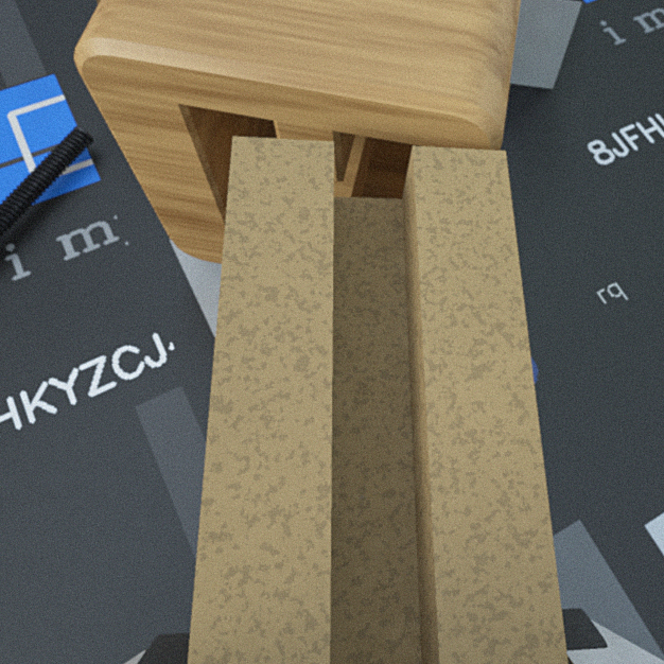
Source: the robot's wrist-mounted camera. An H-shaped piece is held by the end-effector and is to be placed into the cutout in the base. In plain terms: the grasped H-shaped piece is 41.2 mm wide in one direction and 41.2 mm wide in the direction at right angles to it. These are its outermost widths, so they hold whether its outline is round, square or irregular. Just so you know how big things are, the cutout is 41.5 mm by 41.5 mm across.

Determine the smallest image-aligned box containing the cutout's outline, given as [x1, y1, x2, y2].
[191, 113, 421, 262]

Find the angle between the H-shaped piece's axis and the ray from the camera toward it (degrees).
58°

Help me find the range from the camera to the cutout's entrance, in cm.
13.5 cm

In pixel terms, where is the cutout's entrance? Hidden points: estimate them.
(315, 198)

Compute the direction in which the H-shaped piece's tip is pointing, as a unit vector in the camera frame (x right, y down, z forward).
[-0.06, -0.91, 0.41]

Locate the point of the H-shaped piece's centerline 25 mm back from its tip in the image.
(367, 346)

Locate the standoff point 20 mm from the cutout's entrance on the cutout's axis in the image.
(290, 286)

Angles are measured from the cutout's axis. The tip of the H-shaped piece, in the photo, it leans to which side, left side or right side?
left

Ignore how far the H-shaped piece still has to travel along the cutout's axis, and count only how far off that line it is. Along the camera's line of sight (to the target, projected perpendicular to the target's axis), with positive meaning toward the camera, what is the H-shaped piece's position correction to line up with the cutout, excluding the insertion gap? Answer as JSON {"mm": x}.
{"mm": -12.5}

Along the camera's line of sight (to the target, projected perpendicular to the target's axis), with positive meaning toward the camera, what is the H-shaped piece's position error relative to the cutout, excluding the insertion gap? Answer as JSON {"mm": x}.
{"mm": 12.5}

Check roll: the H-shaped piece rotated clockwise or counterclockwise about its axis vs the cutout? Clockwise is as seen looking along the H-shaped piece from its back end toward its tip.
Clockwise

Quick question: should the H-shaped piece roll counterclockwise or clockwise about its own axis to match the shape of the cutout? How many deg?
Counterclockwise, 4°

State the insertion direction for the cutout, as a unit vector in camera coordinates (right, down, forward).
[0.15, -0.89, 0.43]

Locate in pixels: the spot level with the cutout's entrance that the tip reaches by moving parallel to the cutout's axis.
(374, 177)

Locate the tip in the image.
(365, 216)
